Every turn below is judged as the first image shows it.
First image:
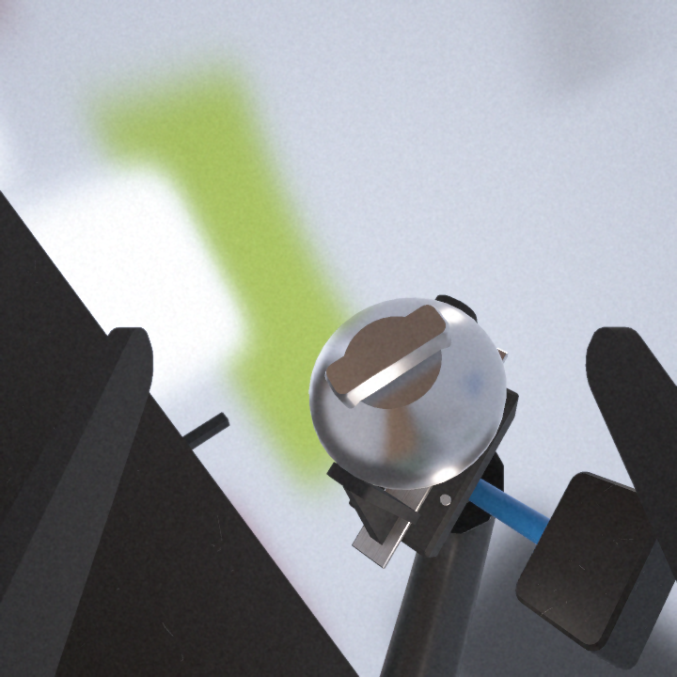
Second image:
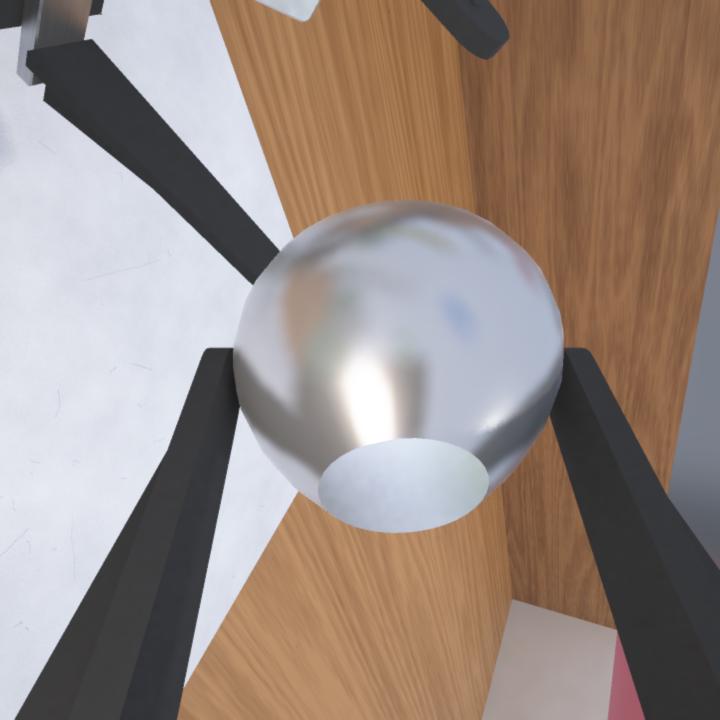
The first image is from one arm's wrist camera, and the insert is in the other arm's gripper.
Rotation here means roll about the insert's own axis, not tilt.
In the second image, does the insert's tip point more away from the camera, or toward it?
away
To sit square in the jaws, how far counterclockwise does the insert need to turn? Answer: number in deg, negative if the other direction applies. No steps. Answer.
27
